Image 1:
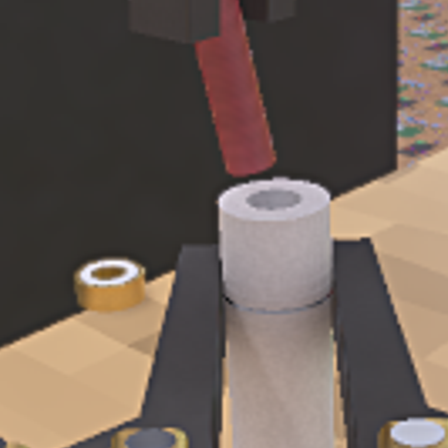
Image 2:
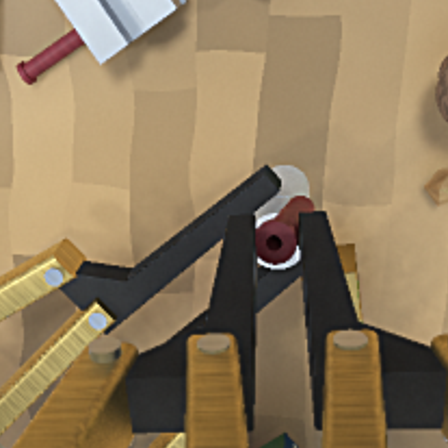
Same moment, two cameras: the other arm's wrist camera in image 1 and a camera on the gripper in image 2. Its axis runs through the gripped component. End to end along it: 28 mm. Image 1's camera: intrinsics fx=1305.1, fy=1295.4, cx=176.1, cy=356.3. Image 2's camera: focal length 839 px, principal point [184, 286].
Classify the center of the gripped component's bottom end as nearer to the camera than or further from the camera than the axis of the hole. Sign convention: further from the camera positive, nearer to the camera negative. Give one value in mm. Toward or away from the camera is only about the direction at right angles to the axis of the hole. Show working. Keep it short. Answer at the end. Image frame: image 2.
Image 2: tip at [300, 209], hole at [277, 241]
Image 1: tip at [251, 164], hole at [273, 199]
Let g be the gap along the axis, d the offset away from image 2's camera, and s the offset to the right in image 2
s ≈ 4.3 mm
In image 2 it looks -7.4 mm out along the axis: 0.36 g + 0.93 d - 0.03 s = -7.4
In image 1 it looks 4.4 mm out along the axis: 0.93 g - 0.27 d + 0.25 s = 4.4
Solving: g = 1.2 mm, d = -8.3 mm
Answer: -8.3
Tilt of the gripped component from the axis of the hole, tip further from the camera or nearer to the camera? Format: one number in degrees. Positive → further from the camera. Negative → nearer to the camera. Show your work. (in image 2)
Tip at [300, 209]
20 mm back along its center line: [282, 232]
If it were straight, that would be at [298, 243]
The difference has a component of 9.3 px nearer to the camera
At about 4.87 px/mm, that's 9.3 / 4.87 = 1.9 mm
Its tail end leans asin(1.9 / 20) = 5° that way, so its tip points further from the camera
Answer: 5
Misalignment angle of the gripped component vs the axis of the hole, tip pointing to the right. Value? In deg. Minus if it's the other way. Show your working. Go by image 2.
Tip at [300, 209]
20 mm back along its center line: [282, 232]
If it were straight, that would be at [298, 243]
The difference has a component of 16.5 px to the left
At about 5.22 px/mm, that's 16.5 / 5.22 = 3.2 mm
Its tail end leans asin(3.2 / 20) = 9° that way, so its tip points to the right
Answer: 9
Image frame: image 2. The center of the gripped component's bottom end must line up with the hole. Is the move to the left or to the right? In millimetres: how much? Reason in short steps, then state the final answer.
Tip at [300, 209], hole at [277, 241]
Gap along the axis ≈ 1.2 mm
Pushed straight in, it lands at [300, 207]
Its miss has a component of 19.8 px to the right
Scale that way ≈ 4.62 px/mm
Offset = 19.8 / 4.62 = 4.3 mm
Answer: left, 4.3 mm
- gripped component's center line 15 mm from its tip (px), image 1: [222, 48]
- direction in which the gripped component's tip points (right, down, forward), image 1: [0.25, 0.84, 0.48]
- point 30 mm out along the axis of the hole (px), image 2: [269, 299]
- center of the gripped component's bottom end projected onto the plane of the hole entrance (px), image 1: [251, 173]
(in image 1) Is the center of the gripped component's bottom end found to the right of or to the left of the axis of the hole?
left
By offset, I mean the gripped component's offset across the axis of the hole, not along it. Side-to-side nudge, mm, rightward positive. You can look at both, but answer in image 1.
2.5 mm
